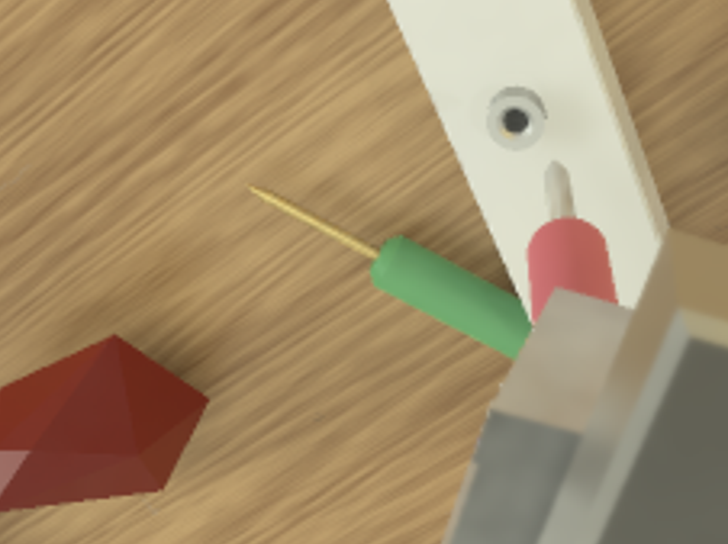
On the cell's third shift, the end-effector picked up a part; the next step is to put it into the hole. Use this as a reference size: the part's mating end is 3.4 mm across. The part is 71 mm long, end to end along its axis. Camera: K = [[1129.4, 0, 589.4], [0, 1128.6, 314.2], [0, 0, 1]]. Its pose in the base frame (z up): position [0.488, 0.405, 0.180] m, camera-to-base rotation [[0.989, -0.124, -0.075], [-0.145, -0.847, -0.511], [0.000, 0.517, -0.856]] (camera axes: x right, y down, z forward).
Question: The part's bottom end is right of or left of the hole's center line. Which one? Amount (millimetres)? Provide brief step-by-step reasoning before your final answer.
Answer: Tip at [554, 160], hole at [515, 123]
Gap along the axis ≈ 14.9 mm
Pushed straight in, it lands at [556, 118]
Its miss has a component of 40.8 px right
Scale that way ≈ 6.95 px/mm
Offset = 40.8 / 6.95 = 5.9 mm
=> Right, 5.9 mm

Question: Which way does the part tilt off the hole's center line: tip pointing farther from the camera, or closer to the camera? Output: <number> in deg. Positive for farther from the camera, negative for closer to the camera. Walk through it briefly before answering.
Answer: If it were straight, the part would be seen about 23° from end-on
It's seen about 25° from end-on
Its back end leans 25 - 23 = 2° farther from the camera, so its tip points closer to the camera
=> -2

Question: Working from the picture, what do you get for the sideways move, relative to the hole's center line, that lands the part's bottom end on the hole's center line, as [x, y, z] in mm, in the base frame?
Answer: [-6.1, 0.1, 0.0]

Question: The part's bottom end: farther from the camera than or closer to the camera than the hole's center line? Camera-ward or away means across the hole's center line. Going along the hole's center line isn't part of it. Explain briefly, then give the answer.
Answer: Tip at [554, 160], hole at [515, 123]
Gap along the axis ≈ 14.9 mm
Pushed straight in, it lands at [556, 118]
Its miss has a component of 9.8 px closer to the camera
Scale that way ≈ 6.53 px/mm
Offset = 9.8 / 6.53 = 1.5 mm
=> Closer

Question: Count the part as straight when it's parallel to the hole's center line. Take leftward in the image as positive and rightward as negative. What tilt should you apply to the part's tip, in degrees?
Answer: -5°

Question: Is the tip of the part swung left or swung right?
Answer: It's swung left.

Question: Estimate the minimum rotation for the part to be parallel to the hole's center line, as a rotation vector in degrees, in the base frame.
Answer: [-3, -5, 0]

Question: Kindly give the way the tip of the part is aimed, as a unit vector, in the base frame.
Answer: [-0.08, 0.05, -1.00]
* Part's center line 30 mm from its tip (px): [570, 276]
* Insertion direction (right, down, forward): [0.00, -0.52, 0.86]
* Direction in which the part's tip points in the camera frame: [-0.09, -0.54, 0.84]
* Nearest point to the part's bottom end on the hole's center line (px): [509, 165]
